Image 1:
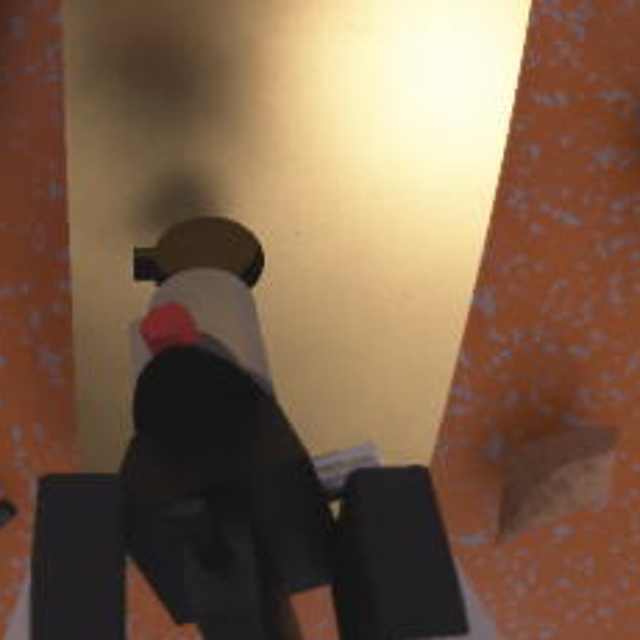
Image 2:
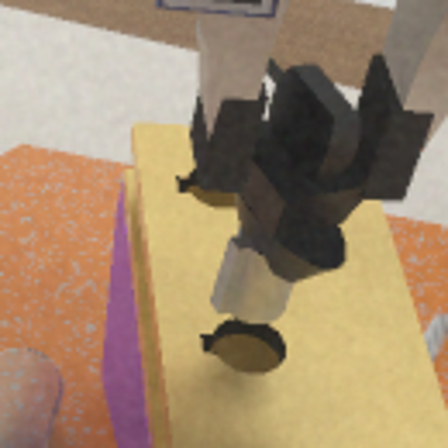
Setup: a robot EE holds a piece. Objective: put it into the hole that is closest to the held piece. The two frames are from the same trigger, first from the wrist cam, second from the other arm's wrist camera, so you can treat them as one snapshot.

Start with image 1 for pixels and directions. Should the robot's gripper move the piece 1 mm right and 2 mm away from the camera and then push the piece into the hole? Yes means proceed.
No. Tilt the piece's rear end 3 deg left, pivoting on its tip. Roll it 21 deg clockwise, as seen from its rear end. Then make that move, and push it straight in.
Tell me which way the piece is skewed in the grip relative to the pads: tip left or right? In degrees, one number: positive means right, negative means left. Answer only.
-3
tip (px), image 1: (200, 309)
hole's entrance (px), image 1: (207, 264)
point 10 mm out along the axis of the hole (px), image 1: (212, 313)
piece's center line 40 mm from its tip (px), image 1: (243, 581)
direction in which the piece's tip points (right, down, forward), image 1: [-0.05, -0.49, 0.87]
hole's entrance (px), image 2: (249, 345)
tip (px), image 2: (251, 300)
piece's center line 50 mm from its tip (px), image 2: (324, 89)
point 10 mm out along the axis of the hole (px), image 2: (259, 309)
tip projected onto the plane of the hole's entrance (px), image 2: (241, 339)
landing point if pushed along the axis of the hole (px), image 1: (196, 255)
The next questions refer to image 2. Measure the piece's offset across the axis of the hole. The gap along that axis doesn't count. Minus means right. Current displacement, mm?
2 mm
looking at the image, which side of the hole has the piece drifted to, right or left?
left
